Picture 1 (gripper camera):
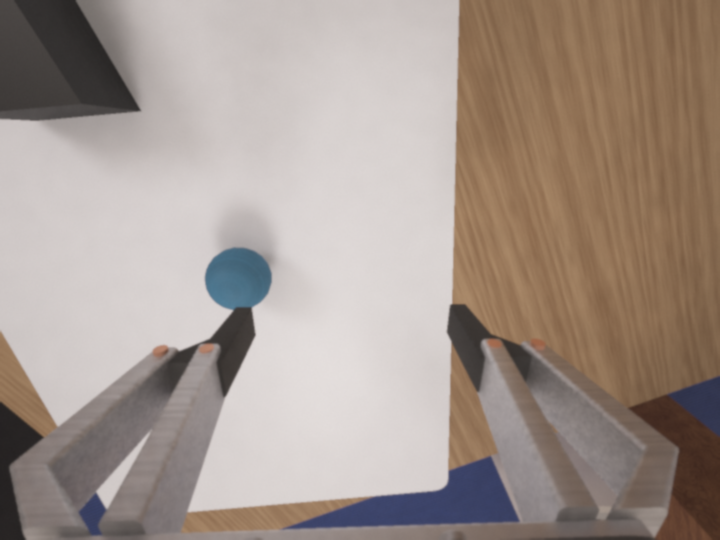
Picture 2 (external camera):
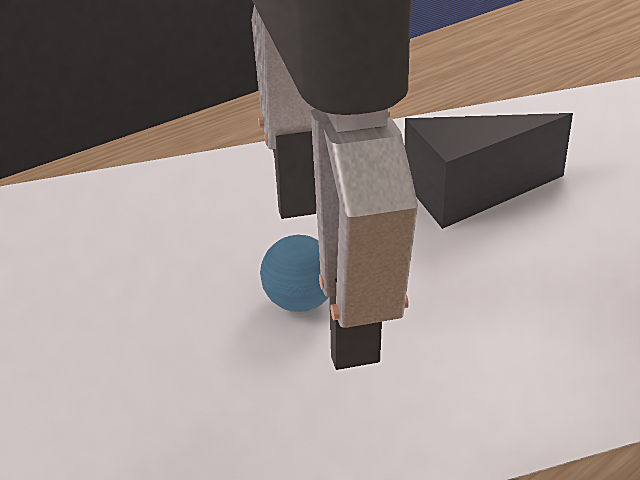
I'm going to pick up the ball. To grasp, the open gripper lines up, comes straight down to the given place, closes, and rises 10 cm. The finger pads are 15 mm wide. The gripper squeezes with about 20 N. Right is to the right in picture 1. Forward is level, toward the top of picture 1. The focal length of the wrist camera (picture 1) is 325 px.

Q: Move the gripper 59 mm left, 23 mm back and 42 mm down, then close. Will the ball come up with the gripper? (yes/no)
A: no

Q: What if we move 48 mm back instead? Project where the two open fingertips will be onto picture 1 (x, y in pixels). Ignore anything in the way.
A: (265, 404) and (438, 401)

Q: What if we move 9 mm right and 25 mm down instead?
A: (285, 296) and (452, 293)

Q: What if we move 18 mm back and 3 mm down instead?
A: (260, 351) and (442, 348)

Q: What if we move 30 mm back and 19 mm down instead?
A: (270, 352) and (432, 349)

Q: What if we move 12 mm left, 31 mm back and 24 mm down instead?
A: (250, 348) and (408, 345)

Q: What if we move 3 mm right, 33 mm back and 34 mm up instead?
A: (247, 443) and (470, 437)

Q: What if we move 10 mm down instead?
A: (259, 310) and (442, 308)
